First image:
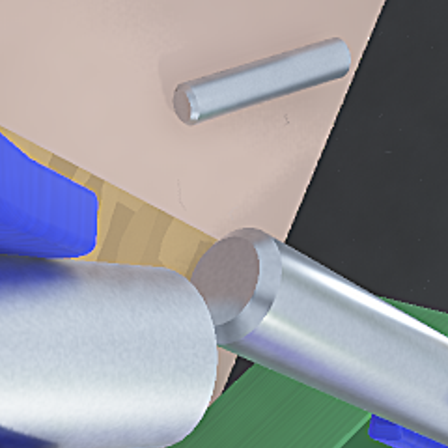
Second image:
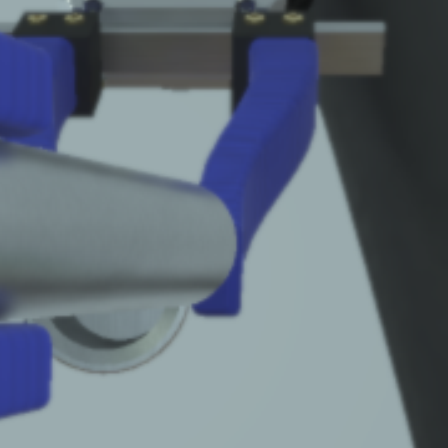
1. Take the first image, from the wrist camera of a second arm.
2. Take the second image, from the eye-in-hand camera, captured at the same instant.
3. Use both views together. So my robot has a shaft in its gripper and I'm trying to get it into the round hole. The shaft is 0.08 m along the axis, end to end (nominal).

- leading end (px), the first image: (222, 280)
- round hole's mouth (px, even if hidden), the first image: (153, 358)
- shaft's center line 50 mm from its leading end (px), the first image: (418, 379)
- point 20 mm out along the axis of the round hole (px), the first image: (253, 358)
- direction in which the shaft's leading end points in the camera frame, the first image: [-0.72, -0.23, -0.66]
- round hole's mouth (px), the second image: (103, 286)
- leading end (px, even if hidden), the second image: (178, 243)
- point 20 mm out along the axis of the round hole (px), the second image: (91, 286)
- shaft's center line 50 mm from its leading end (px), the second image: (27, 233)
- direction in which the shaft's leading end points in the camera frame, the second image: [0.38, 0.00, 0.93]
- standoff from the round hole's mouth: 7.1 mm
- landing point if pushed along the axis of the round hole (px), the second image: (179, 245)
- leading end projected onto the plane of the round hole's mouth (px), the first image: (184, 278)
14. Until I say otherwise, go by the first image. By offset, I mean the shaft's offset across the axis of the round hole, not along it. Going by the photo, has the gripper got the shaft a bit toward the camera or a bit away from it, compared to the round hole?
A bit toward the camera, 5.2 mm.
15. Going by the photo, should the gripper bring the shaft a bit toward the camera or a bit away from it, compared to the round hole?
A bit away from the camera, 5.2 mm.
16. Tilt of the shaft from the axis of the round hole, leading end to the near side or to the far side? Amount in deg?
0 deg
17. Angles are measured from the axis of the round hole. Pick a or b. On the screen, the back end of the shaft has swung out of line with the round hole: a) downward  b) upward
a
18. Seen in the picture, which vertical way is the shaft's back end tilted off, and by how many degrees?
Down, 16°
